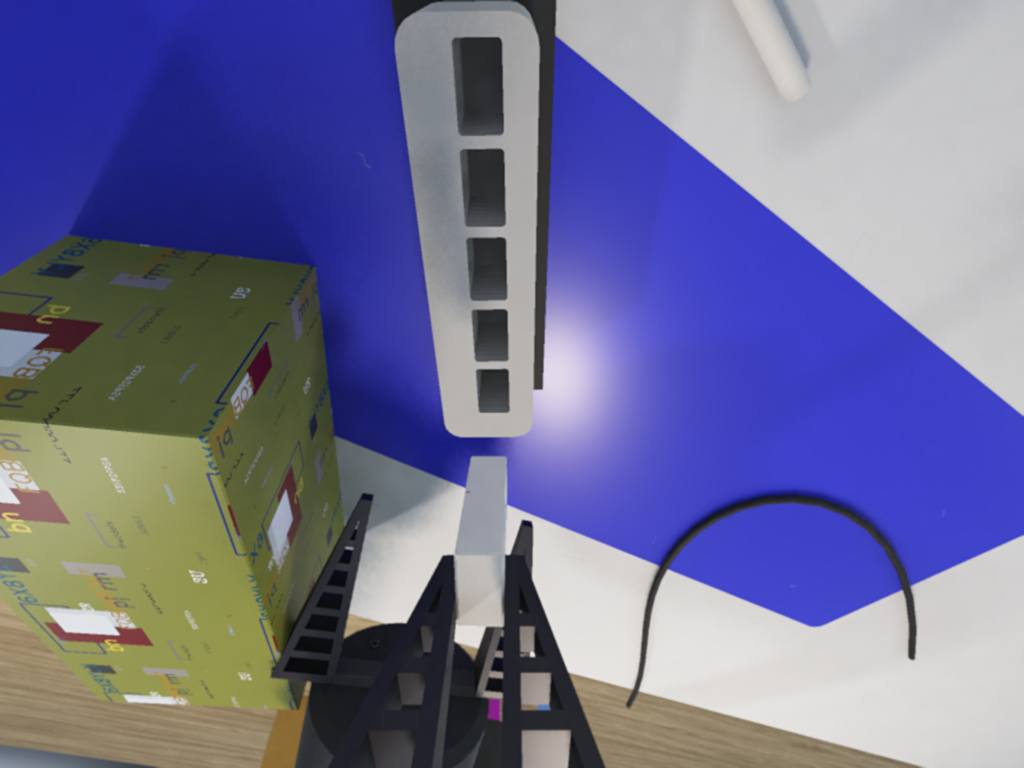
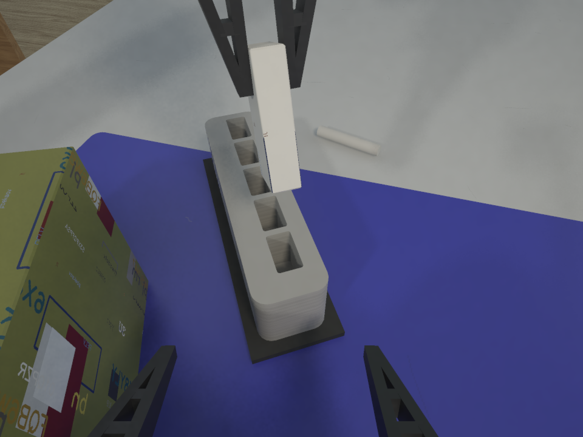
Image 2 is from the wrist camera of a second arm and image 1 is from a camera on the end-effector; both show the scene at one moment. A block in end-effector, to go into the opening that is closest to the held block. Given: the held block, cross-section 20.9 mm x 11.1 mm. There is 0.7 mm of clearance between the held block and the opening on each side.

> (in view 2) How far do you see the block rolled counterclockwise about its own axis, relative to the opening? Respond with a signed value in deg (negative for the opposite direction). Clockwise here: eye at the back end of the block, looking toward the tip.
-1

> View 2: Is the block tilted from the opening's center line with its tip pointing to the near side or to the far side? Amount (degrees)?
20° to the near side

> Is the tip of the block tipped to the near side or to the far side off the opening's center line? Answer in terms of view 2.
near side
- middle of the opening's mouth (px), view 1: (493, 391)
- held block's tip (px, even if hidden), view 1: (489, 485)
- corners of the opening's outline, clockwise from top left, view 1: (475, 369), (508, 368), (509, 412), (478, 413)
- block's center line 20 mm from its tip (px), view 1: (486, 522)
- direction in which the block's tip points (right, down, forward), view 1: [0.00, -0.32, 0.95]
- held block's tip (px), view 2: (280, 181)
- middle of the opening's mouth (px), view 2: (283, 251)
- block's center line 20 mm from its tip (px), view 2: (273, 129)
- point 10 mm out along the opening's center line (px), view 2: (283, 238)
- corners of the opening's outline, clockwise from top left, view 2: (265, 236), (289, 230), (304, 266), (277, 273)
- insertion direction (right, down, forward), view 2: [0.01, 0.66, 0.76]
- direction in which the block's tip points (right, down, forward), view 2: [0.12, 0.87, 0.48]
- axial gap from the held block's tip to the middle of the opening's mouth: 45.3 mm
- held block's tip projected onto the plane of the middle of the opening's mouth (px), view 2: (284, 251)
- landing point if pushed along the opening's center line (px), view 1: (493, 392)

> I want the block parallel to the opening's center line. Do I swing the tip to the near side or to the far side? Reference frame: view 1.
near side

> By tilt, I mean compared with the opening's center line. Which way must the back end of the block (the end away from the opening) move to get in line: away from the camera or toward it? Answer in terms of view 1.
Away from the camera
